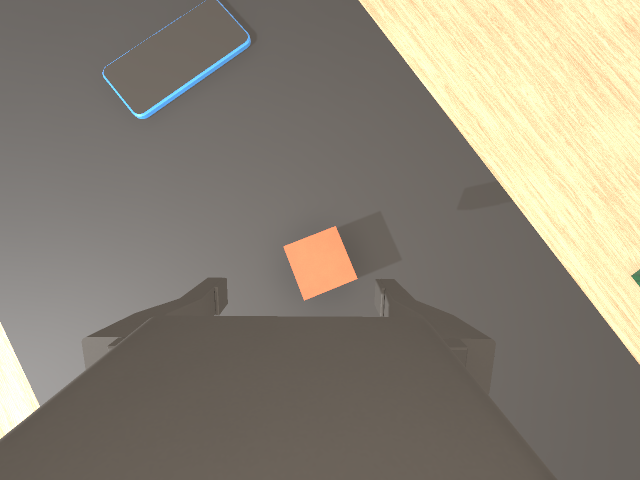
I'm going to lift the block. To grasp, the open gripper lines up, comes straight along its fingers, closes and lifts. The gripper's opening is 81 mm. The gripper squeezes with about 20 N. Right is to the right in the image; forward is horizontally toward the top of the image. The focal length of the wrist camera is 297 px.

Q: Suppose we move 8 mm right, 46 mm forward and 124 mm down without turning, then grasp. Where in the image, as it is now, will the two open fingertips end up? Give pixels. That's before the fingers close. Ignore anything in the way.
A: [274, 242] and [356, 243]

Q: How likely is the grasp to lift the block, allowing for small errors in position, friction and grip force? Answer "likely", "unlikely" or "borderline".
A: likely

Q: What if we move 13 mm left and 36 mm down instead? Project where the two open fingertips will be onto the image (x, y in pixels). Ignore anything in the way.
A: [223, 290] and [344, 291]

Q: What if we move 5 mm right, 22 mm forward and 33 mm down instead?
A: [250, 256] and [371, 257]

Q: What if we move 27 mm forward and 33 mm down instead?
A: [243, 249] and [363, 250]

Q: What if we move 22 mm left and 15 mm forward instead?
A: [189, 262] and [335, 263]

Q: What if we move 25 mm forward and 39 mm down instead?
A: [245, 253] and [362, 254]

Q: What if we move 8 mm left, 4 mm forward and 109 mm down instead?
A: [253, 284] and [342, 285]

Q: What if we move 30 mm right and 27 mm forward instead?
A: [282, 242] and [425, 244]

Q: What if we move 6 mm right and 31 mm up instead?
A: [221, 291] and [402, 292]
